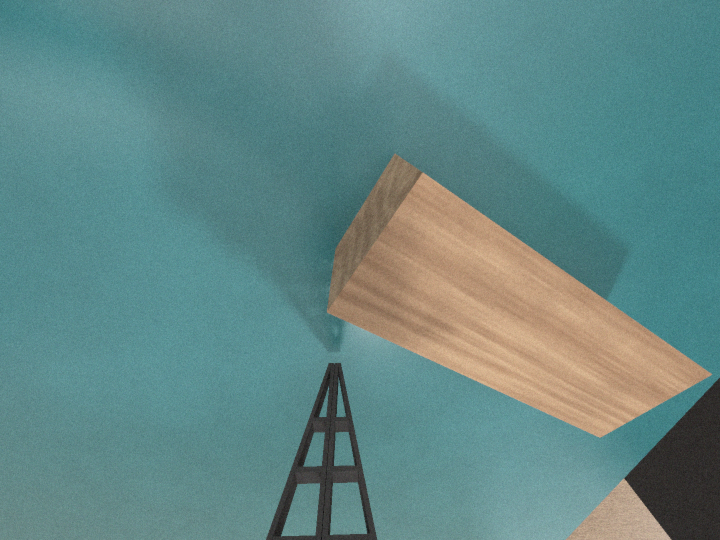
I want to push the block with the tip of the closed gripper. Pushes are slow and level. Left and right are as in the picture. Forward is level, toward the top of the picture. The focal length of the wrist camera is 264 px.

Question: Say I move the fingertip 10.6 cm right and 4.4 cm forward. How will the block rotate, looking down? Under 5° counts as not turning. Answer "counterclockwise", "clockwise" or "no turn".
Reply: counterclockwise

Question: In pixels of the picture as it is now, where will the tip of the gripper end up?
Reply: (559, 297)

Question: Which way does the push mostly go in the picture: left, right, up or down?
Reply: right

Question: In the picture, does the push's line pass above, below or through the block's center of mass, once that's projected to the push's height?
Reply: Below it

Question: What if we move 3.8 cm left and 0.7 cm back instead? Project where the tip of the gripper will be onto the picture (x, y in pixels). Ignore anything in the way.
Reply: (264, 379)

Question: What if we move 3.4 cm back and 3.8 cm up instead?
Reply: (333, 483)
